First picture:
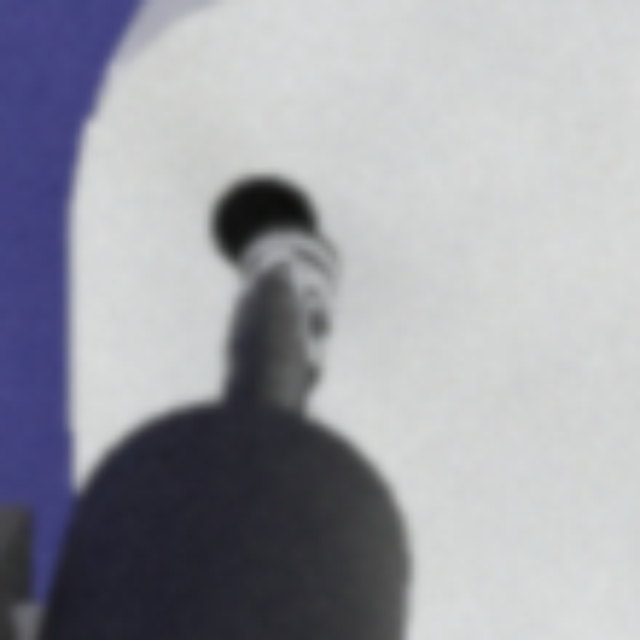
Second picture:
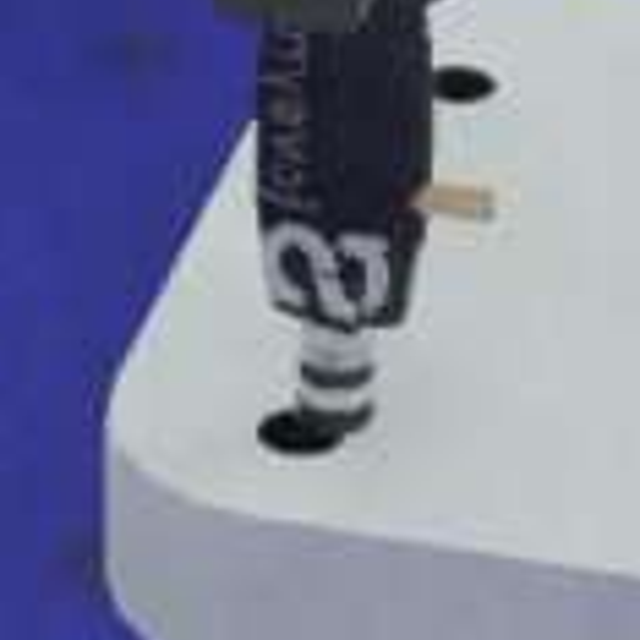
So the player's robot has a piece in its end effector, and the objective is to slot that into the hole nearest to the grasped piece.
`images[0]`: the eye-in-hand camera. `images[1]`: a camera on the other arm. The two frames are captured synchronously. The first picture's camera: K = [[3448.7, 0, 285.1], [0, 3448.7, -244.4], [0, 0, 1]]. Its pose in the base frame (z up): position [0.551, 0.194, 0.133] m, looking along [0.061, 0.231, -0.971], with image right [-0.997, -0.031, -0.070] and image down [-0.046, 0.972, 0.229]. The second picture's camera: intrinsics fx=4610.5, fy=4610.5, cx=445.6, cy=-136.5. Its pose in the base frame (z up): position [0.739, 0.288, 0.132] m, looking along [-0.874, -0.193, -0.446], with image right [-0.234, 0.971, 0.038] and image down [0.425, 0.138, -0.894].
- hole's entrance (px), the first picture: (264, 226)
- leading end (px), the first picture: (291, 266)
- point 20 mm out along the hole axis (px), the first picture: (218, 448)
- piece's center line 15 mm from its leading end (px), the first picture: (261, 430)
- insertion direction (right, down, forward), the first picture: [0.07, -0.23, 0.97]
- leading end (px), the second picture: (334, 416)
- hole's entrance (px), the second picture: (301, 432)
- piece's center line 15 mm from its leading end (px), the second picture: (343, 144)
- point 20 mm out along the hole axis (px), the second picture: (311, 66)
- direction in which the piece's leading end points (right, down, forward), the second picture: [-0.04, 0.89, 0.45]
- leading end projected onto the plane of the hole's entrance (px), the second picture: (334, 424)
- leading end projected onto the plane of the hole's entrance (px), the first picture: (292, 261)
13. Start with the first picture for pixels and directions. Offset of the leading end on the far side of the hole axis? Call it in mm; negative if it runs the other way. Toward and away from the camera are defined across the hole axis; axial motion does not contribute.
1.2
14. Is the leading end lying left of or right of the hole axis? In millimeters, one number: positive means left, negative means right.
-1.3
